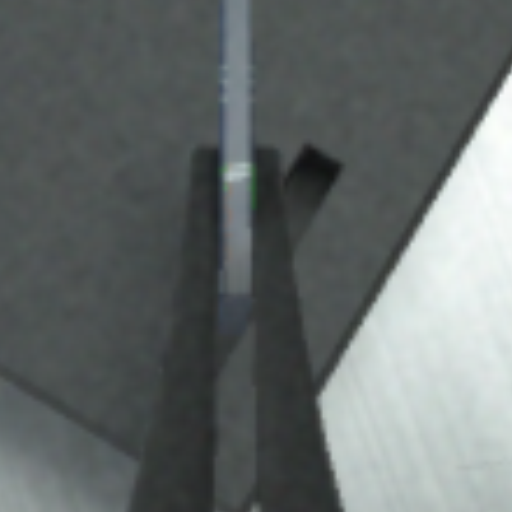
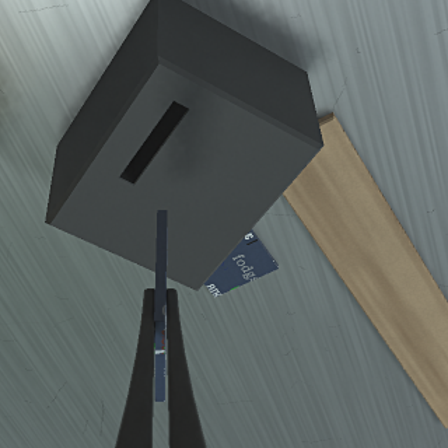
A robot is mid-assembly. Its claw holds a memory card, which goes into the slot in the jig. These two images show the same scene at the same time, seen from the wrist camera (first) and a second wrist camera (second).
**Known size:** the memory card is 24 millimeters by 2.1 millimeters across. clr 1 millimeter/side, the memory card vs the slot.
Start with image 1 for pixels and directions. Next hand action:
Turn the memory card 31.2 degrees clockwise, as seen from its tail end. Shift the memory card 2 mm to the right and 4 mm toward the bottom of the picture. Then push it straight in.
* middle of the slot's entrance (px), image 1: (255, 271)
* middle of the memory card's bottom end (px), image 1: (230, 187)
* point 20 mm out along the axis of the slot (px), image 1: (257, 255)
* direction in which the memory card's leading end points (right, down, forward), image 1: [-0.02, 0.19, 0.98]
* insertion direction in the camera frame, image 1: [0.00, 0.16, 0.99]
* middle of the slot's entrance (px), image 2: (152, 144)
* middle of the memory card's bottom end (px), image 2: (162, 251)
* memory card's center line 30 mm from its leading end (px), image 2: (160, 355)
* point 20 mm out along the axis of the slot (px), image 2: (151, 194)
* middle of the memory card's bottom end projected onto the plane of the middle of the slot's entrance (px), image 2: (162, 159)
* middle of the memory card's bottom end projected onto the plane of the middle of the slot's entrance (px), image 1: (230, 225)
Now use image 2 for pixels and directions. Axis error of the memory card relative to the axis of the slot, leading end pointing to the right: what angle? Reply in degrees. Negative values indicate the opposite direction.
+0.7
